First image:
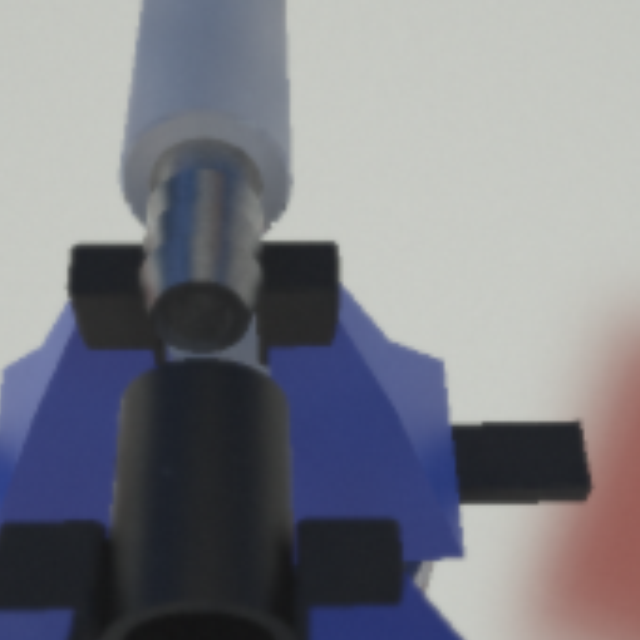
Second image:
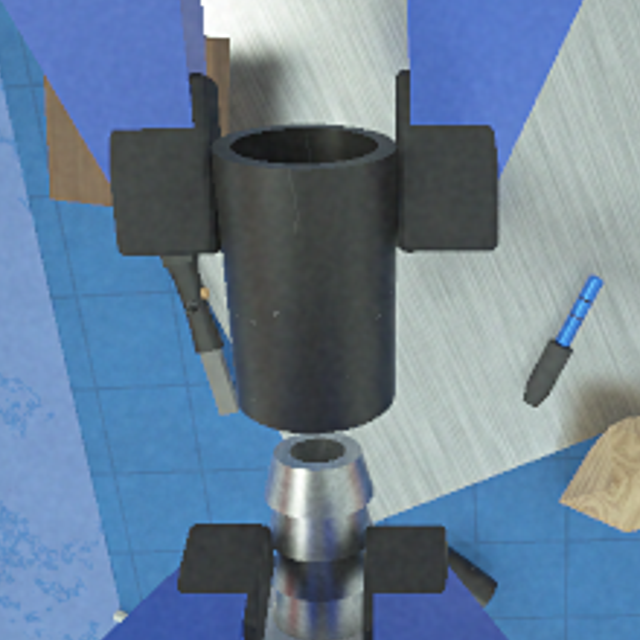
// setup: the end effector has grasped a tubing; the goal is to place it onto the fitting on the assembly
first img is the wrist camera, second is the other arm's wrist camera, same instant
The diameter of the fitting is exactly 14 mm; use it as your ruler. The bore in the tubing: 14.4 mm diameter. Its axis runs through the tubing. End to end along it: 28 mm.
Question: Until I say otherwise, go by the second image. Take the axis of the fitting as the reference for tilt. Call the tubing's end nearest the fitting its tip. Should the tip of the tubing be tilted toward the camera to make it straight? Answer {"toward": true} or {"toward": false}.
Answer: {"toward": true}
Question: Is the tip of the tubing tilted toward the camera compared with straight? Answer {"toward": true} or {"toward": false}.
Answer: {"toward": false}
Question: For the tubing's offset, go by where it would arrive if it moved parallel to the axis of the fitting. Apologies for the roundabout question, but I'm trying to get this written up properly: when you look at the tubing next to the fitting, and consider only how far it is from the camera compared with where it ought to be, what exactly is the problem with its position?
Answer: It's too close to the camera
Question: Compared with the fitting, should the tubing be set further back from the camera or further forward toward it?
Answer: Further back
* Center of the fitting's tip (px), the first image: (200, 318)
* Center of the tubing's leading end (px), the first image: (205, 409)
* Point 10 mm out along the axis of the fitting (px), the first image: (197, 383)
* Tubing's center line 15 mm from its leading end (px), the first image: (202, 529)
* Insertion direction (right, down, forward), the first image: [-0.05, -0.73, 0.68]
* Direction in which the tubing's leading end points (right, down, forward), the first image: [-0.05, -0.80, 0.60]
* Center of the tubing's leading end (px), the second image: (316, 395)
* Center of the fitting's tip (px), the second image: (317, 450)
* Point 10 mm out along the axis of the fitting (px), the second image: (314, 374)
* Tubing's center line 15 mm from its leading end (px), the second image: (310, 269)
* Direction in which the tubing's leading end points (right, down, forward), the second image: [-0.01, 0.84, 0.55]
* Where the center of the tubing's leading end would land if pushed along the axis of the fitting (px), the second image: (319, 467)
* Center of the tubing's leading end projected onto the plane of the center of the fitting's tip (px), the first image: (207, 348)
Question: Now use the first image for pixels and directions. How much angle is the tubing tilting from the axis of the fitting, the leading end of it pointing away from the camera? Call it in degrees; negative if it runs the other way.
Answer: -6
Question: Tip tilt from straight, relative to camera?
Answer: 6° toward the camera.
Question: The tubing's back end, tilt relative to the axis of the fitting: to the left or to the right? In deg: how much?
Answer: 1° right
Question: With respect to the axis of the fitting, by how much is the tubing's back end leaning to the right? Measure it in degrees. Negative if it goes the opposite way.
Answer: 1
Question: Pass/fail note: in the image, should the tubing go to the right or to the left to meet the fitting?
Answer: To the left
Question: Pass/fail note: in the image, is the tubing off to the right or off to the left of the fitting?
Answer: Off to the right
